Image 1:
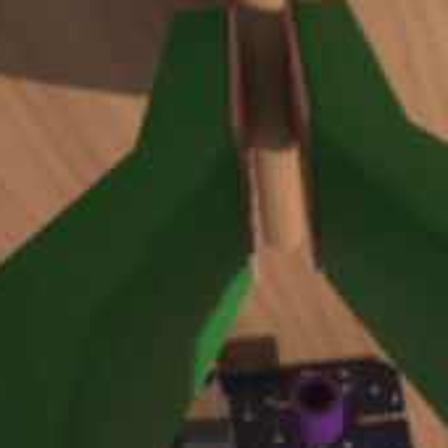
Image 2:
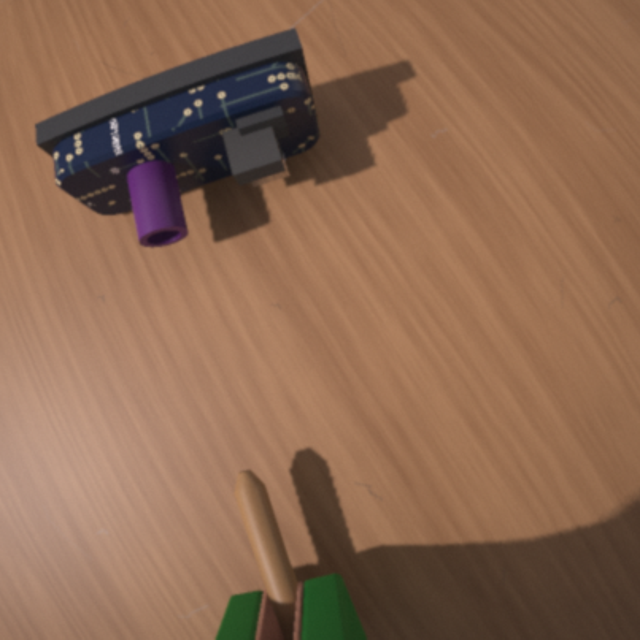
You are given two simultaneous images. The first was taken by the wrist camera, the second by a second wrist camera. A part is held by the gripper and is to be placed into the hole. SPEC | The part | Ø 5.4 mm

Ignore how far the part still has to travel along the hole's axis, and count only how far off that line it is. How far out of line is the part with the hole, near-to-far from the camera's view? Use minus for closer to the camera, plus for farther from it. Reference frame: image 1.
+3 mm
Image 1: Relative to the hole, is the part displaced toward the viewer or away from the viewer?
Away from the viewer
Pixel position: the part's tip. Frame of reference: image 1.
(284, 246)
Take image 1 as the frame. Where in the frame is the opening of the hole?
(315, 395)
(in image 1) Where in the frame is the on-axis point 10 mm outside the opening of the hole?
(313, 369)
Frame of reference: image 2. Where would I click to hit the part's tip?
(244, 471)
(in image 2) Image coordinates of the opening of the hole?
(163, 237)
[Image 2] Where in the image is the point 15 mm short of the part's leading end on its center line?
(270, 554)
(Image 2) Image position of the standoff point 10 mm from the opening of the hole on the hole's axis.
(175, 292)
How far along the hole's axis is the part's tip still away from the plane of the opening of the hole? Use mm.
42 mm
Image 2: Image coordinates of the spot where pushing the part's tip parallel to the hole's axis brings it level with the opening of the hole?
(183, 238)
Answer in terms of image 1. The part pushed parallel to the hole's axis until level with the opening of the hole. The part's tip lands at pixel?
(298, 380)
